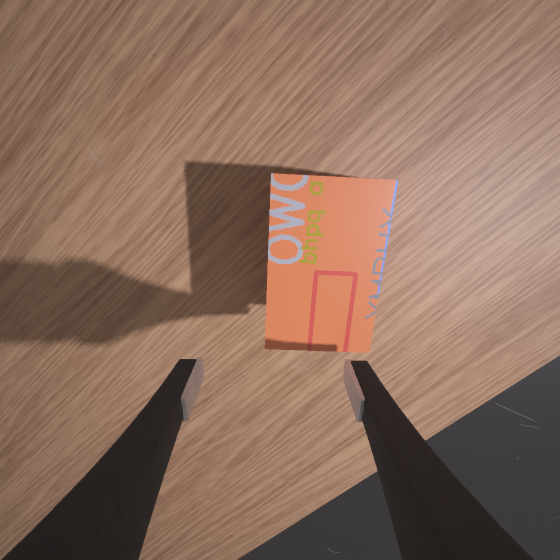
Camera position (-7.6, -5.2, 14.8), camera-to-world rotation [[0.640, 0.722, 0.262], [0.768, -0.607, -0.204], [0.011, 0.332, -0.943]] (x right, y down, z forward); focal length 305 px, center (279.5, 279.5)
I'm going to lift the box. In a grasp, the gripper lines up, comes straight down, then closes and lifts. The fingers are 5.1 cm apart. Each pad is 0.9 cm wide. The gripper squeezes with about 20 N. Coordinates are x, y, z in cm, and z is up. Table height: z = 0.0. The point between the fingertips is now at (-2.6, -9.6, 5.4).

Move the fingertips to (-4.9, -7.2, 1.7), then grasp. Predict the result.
A finger hits the box on the way in.

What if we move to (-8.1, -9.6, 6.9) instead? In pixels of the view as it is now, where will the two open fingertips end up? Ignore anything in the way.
(44, 266) and (235, 269)

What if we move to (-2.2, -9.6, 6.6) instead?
(202, 396) and (357, 397)
